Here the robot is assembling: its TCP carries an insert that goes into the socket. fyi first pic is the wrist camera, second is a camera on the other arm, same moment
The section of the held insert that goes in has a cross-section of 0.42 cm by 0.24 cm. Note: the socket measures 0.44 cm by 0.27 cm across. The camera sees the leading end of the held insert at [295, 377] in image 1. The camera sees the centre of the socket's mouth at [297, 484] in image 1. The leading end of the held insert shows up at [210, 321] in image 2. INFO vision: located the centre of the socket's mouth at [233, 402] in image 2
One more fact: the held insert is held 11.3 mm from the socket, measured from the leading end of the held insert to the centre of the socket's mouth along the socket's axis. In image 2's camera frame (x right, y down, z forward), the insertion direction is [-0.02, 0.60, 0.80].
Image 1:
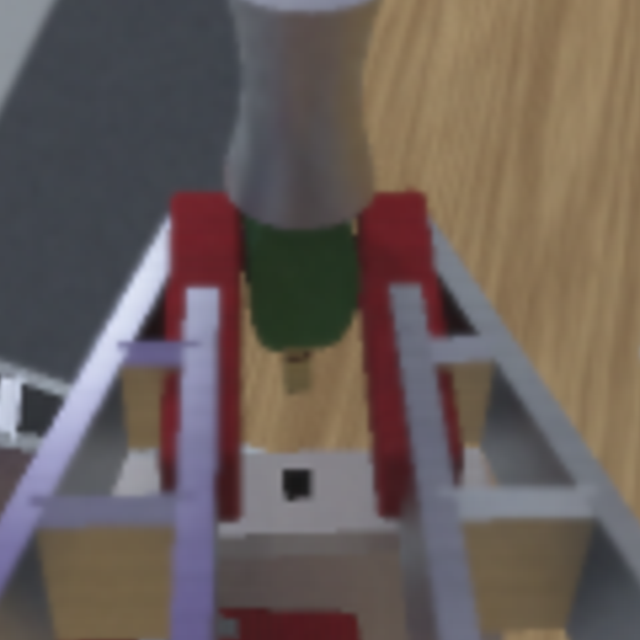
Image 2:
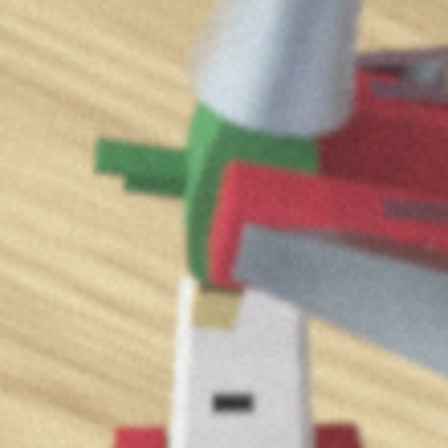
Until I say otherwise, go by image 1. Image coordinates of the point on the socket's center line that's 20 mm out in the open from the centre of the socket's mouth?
[296, 313]

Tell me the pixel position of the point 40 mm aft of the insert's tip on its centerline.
[304, 15]

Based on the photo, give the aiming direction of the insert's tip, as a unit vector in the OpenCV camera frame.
[-0.03, 0.72, 0.70]

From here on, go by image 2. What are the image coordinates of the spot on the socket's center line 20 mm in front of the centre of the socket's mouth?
[234, 247]

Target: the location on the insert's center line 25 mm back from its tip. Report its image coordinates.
[272, 78]

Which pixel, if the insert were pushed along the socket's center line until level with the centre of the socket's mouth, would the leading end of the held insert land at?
[211, 402]

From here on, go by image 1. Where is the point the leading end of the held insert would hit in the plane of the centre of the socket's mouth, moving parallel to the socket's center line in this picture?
[296, 469]

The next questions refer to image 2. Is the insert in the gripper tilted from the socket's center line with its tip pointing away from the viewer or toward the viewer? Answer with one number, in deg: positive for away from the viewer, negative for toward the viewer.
-1

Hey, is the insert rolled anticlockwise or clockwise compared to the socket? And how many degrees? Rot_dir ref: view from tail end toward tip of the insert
Can't tell exactly from this view: probably between 8° clockwise and 22° anticlockwise. A closer look or another angle would help.

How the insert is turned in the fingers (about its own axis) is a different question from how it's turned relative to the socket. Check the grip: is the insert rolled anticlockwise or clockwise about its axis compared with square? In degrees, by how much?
Hard to tell from this view: somewhere between 10° clockwise and 19° anticlockwise. A closer look or another angle would help.

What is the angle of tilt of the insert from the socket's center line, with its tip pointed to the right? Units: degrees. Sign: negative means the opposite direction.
-11

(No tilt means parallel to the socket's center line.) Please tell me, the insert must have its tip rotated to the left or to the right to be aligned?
To the right.

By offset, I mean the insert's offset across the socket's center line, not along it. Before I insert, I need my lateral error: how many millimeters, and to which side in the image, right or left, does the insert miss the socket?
2.1 mm, left
